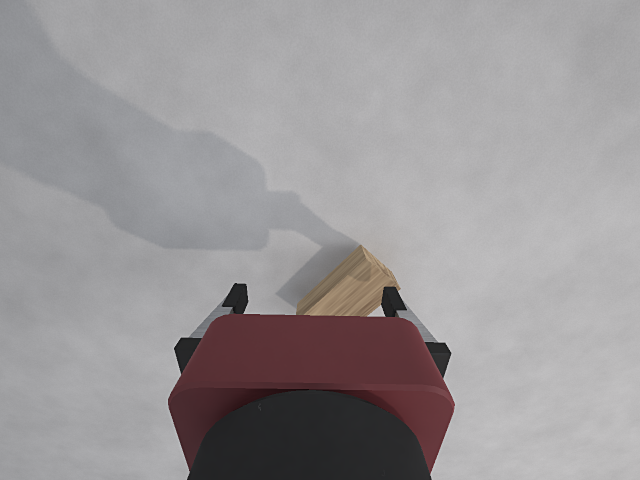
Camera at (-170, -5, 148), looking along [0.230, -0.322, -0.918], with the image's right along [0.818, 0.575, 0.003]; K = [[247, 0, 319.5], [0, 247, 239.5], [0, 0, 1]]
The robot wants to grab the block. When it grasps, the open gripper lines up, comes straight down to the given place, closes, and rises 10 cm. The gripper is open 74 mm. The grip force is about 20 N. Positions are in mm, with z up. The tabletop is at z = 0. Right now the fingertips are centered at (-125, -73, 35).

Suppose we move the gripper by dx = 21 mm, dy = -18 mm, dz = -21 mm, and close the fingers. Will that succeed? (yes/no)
yes

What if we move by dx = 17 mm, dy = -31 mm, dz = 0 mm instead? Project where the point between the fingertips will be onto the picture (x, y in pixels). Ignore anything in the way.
(308, 342)

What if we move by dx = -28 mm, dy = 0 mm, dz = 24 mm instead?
(261, 295)

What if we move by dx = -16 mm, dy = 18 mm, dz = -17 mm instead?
(311, 242)

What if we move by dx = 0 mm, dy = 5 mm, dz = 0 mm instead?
(320, 288)

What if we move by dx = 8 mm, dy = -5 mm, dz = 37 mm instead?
(322, 363)

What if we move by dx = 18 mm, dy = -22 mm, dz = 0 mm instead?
(318, 333)
